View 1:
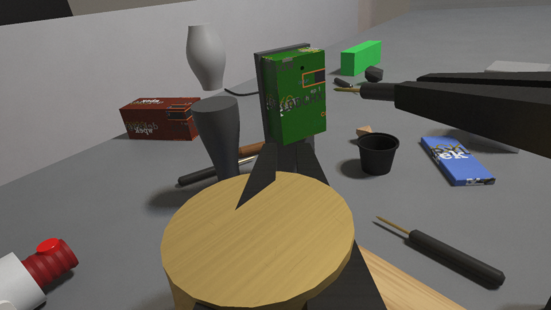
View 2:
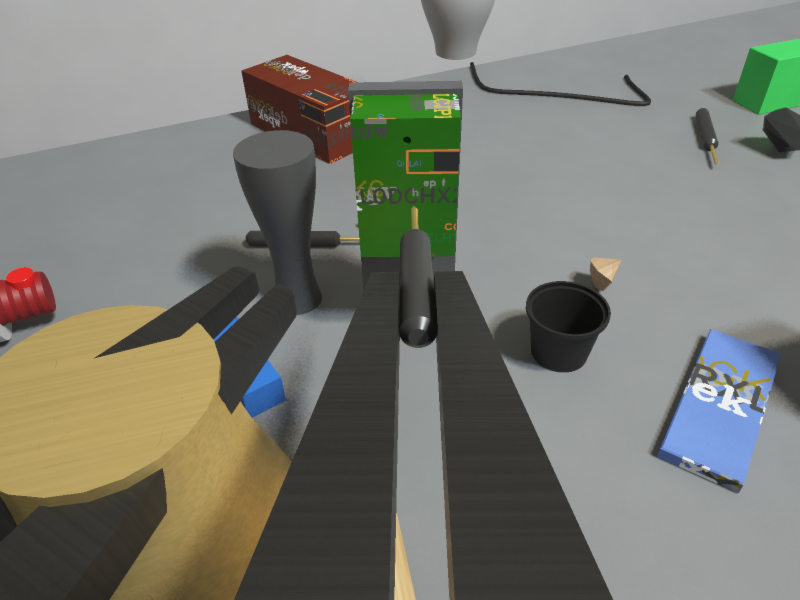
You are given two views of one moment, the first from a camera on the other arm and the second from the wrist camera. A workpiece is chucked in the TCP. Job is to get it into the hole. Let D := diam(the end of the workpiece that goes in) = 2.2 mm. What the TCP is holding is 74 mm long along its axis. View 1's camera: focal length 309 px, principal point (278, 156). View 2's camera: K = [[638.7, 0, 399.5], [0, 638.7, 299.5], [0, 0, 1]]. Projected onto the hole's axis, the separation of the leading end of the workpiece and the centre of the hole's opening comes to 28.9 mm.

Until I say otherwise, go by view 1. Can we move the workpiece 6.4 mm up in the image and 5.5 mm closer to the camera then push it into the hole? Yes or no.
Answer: No. Tilt the workpiece's rear end 10° down in the image and 4° farther from the camera, pivoting on its tip. Then make that move, and slide it straight in.
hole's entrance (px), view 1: (302, 68)
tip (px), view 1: (333, 89)
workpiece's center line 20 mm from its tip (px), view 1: (356, 90)
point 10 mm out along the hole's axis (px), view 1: (311, 70)
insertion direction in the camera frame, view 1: [-0.49, -0.38, 0.78]
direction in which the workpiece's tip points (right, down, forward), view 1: [-0.47, -0.22, 0.85]
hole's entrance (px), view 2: (406, 140)
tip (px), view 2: (413, 206)
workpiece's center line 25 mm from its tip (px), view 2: (415, 240)
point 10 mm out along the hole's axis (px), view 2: (406, 154)
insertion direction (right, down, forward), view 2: [0.01, -0.66, 0.75]
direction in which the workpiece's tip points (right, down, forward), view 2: [0.01, -0.51, 0.86]
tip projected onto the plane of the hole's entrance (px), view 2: (413, 161)
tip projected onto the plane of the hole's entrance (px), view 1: (305, 79)
